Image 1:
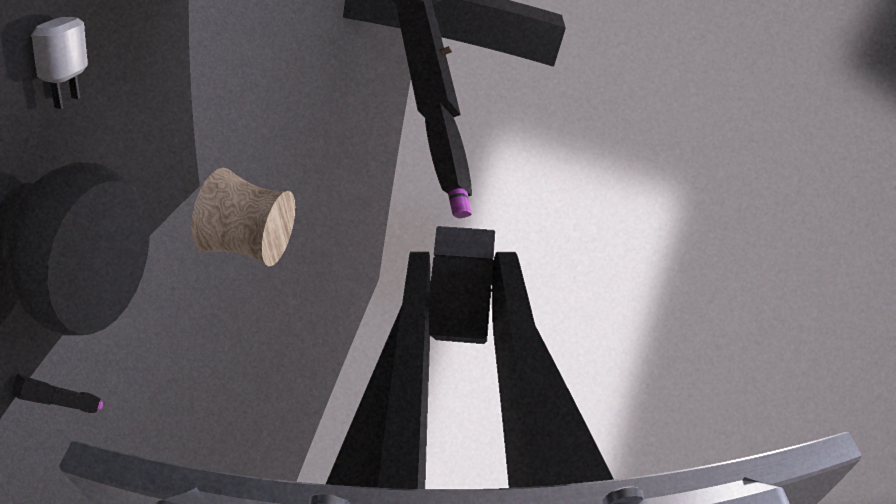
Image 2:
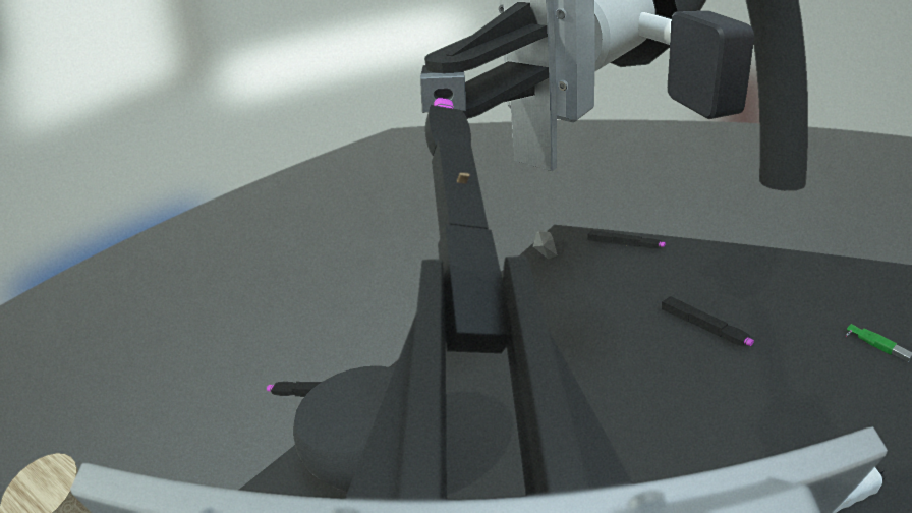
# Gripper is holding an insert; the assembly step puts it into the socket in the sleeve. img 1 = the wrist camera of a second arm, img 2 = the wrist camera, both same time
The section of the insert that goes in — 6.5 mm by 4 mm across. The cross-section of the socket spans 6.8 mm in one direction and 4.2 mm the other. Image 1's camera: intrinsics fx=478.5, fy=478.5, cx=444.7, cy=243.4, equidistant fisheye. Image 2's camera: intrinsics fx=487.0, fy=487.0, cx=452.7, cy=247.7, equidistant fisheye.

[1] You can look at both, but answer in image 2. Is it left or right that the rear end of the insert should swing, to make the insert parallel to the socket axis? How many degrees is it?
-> Left, 4.8°
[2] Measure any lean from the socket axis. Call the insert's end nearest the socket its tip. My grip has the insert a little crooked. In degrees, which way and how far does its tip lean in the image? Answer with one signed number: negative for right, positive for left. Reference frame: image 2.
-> 4.8°
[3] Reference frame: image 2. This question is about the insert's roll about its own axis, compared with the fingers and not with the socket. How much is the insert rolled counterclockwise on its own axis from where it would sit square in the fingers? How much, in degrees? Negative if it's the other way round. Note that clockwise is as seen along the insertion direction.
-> -17.0
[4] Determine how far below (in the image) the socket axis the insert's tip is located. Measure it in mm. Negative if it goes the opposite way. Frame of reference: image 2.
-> +1.6
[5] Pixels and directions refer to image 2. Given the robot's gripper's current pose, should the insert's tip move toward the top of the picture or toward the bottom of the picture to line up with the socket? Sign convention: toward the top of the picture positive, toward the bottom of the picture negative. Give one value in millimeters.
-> +1.6
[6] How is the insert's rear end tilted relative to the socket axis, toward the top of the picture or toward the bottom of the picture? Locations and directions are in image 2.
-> Down
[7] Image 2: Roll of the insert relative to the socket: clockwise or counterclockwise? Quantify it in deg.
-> Clockwise, 16.4°
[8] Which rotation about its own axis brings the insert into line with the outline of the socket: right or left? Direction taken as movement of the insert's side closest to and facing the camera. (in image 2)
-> Left
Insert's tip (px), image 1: (462, 214)
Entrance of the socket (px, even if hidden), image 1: (467, 237)
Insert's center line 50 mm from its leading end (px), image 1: (424, 46)
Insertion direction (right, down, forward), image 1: [-0.09, 0.96, -0.27]
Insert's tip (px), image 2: (443, 103)
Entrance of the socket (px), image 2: (443, 94)
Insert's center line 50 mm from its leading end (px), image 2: (459, 203)
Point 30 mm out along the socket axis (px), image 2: (442, 120)
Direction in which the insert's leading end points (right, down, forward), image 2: [-0.10, -0.75, 0.65]
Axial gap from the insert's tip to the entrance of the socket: 5.6 mm
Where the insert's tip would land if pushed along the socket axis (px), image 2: (443, 99)
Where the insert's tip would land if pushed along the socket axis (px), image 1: (460, 237)
